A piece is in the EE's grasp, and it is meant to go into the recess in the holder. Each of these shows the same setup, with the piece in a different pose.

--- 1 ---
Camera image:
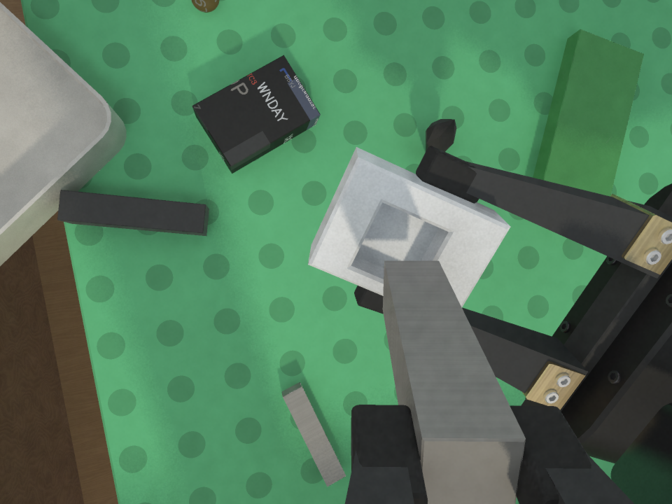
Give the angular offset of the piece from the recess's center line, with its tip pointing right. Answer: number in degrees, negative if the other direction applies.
-0.2

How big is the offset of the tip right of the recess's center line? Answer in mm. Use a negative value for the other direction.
0.1

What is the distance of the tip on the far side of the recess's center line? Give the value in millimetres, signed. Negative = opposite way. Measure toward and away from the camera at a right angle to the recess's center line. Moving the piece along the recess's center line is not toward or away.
7.4

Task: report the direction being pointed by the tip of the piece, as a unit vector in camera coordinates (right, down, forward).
[0.01, -0.35, 0.94]

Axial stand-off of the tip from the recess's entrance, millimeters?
10.4 mm

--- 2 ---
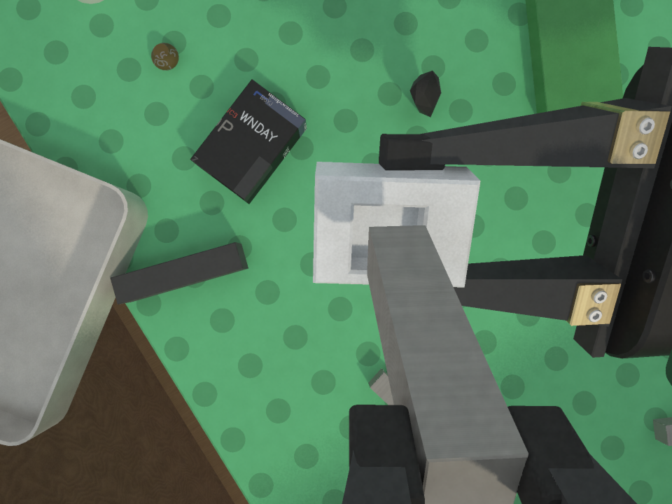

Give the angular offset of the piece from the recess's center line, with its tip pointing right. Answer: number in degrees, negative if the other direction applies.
-0.9

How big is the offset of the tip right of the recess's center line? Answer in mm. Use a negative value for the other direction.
1.6

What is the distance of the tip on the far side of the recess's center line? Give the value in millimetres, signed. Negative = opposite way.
-4.8

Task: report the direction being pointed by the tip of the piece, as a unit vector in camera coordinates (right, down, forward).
[-0.06, -0.52, 0.85]

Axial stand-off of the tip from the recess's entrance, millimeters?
19.5 mm
